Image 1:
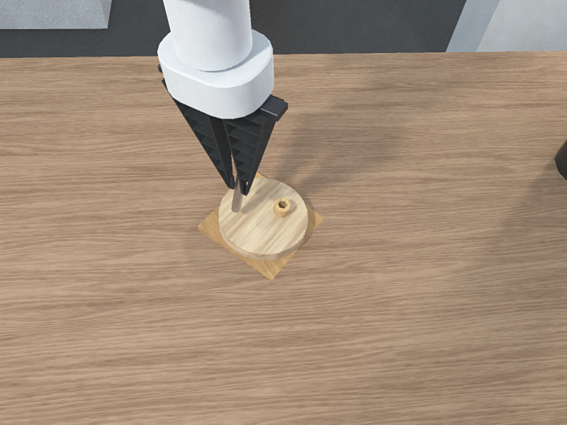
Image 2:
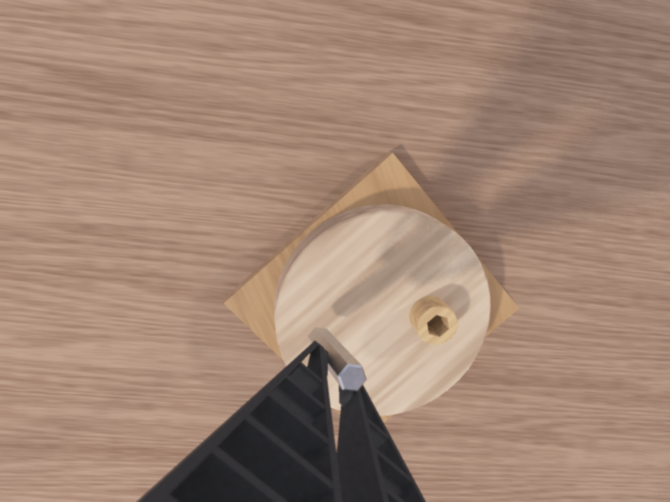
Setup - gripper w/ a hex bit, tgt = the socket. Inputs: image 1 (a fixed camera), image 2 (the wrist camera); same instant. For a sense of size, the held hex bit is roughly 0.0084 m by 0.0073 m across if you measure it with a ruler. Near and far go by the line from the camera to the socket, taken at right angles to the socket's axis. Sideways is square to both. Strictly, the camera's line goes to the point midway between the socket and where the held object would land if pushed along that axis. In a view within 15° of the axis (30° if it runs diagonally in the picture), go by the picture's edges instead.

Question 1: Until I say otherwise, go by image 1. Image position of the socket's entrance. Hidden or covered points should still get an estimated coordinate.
(282, 204)
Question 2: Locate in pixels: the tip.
(235, 210)
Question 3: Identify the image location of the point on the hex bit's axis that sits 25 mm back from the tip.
(239, 190)
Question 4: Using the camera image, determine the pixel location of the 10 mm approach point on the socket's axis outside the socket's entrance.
(284, 198)
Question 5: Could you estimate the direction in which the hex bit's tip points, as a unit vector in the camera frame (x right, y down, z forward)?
[-0.18, 0.67, 0.72]
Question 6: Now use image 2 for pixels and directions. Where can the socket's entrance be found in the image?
(438, 325)
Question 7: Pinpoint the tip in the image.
(318, 337)
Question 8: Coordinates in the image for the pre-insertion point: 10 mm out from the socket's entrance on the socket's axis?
(447, 337)
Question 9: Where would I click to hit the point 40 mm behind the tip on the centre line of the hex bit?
(347, 372)
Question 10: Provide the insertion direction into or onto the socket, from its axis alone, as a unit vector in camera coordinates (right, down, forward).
[-0.14, -0.26, 0.96]
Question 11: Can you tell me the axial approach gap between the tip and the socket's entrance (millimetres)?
1.8 mm
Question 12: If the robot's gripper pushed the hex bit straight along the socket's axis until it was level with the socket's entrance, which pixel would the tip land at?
(318, 335)
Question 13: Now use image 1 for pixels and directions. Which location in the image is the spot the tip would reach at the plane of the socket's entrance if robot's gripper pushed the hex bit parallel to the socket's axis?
(235, 211)
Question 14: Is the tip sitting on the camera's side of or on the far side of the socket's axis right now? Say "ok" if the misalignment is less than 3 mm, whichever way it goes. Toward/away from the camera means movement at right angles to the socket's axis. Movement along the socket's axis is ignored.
camera's side
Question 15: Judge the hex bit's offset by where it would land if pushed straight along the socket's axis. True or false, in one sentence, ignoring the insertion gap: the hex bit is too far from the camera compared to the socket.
False, it is not too far from the camera.
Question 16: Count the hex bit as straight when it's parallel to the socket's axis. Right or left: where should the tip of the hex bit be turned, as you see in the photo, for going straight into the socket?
right
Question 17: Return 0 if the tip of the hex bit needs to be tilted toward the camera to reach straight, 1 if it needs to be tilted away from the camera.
1
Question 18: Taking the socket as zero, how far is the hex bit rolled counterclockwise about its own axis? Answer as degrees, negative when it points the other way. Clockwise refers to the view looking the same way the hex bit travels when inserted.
+6.1
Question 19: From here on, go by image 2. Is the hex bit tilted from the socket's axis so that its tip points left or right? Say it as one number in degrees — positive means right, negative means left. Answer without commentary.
-9.4
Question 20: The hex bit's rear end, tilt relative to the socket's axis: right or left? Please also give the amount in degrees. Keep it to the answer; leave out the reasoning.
right, 9.4 degrees
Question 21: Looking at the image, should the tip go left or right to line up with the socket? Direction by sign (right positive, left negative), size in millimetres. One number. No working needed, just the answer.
+39.6
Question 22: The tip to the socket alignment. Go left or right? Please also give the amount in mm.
right, 39.6 mm
